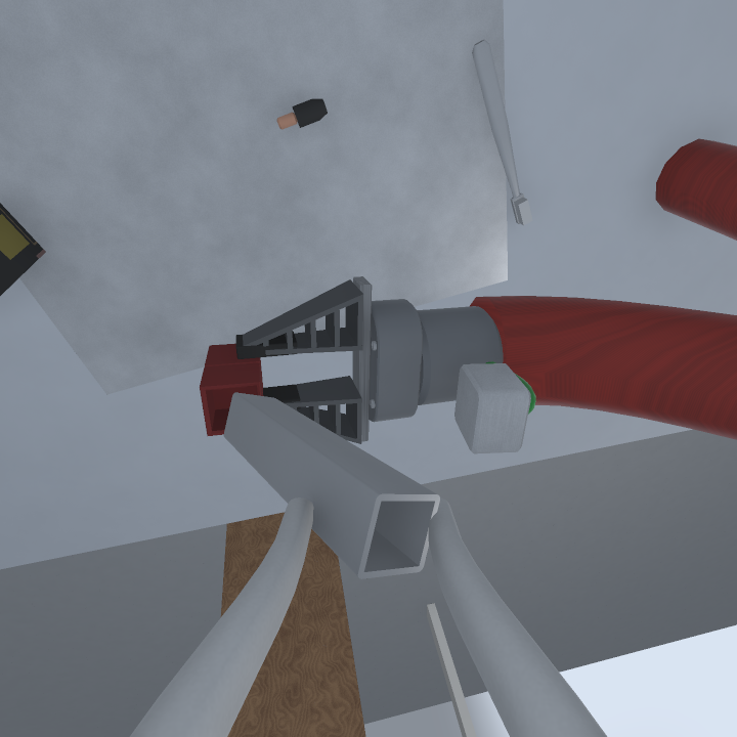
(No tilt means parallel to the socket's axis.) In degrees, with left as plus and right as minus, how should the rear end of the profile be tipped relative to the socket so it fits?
+18.2°
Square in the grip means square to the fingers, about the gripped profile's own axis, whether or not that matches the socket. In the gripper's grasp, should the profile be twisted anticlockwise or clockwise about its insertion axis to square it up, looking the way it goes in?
Anticlockwise
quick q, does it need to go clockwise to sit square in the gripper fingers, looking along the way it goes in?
no
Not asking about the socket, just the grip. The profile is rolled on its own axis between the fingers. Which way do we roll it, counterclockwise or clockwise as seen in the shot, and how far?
Counterclockwise, 16.0°
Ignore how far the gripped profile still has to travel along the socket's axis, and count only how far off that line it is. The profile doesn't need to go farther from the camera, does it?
Yes, it does.
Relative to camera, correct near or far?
Far
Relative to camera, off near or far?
Near
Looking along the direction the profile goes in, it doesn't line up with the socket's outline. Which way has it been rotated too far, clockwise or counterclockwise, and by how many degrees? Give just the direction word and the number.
clockwise 20.7
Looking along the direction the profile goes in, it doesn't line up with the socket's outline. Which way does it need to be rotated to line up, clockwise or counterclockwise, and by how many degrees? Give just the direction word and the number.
counterclockwise 20.7
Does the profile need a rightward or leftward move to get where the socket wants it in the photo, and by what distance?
Leftward, 7.7 mm
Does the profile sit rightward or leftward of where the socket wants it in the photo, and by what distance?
Rightward, 7.7 mm
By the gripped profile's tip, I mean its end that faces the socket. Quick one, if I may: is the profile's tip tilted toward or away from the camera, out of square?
Away
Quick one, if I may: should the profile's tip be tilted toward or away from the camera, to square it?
Toward
